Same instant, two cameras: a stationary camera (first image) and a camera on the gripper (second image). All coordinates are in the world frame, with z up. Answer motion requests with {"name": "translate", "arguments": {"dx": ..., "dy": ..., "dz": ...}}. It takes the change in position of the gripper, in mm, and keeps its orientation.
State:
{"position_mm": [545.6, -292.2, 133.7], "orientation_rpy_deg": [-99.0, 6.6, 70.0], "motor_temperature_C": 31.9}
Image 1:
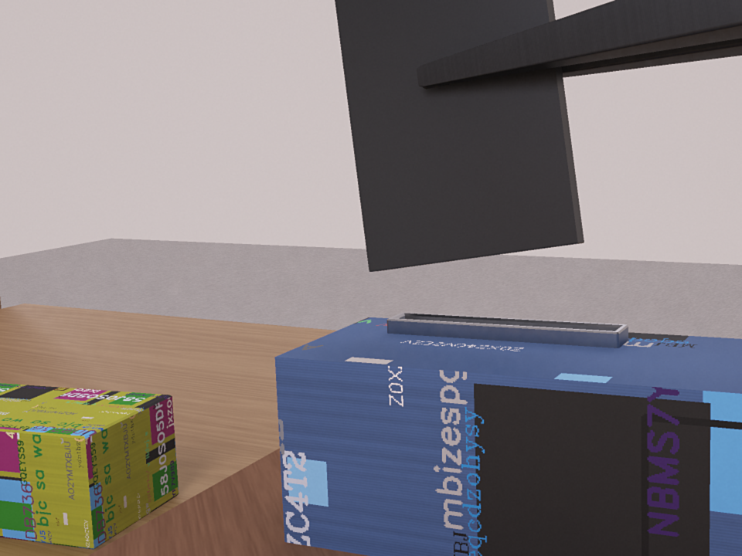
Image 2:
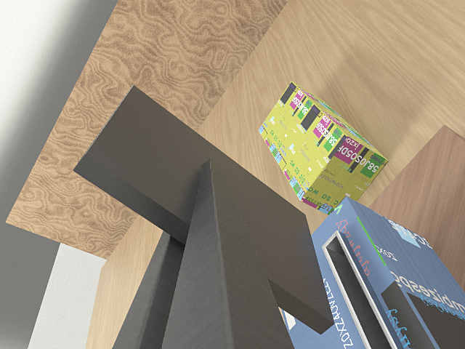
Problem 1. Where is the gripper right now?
[545.6, -292.2, 133.7]

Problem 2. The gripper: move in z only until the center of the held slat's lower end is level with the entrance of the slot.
{"name": "translate", "arguments": {"dx": 0.0, "dy": 0.0, "dz": -16.7}}

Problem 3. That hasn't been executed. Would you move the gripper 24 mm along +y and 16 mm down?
{"name": "translate", "arguments": {"dx": 0.0, "dy": 24.0, "dz": -16.0}}
